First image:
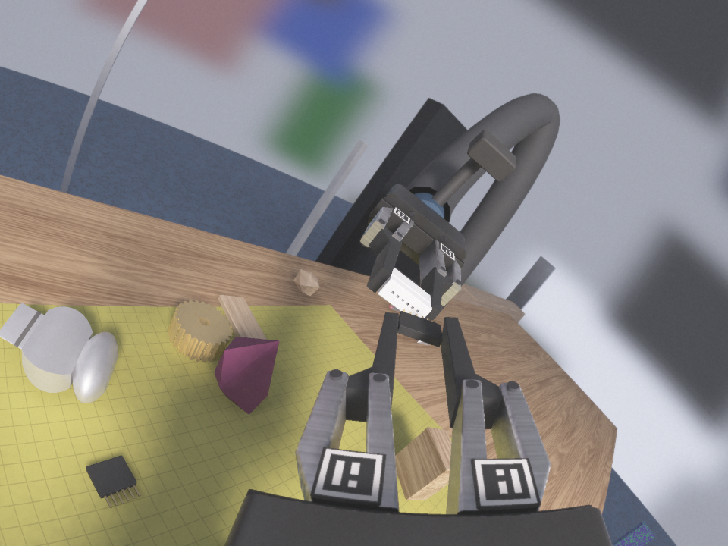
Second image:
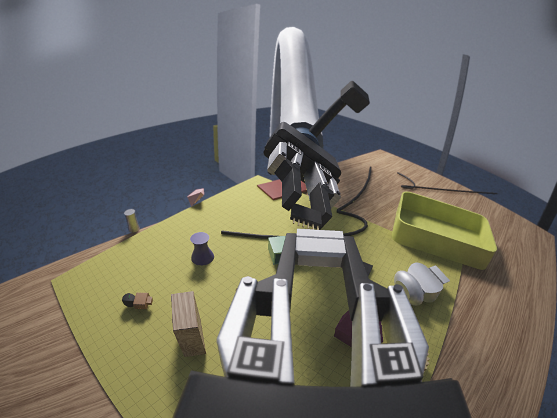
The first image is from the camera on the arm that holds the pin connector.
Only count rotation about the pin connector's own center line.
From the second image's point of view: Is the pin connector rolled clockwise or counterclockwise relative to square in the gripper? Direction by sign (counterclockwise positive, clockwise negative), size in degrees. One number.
16.3
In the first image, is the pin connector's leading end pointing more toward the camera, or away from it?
away
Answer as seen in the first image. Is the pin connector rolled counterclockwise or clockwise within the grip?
clockwise
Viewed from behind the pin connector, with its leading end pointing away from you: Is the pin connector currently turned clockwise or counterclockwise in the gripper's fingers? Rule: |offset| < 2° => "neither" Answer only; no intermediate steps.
clockwise
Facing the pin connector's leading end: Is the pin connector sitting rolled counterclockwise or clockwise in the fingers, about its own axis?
counterclockwise
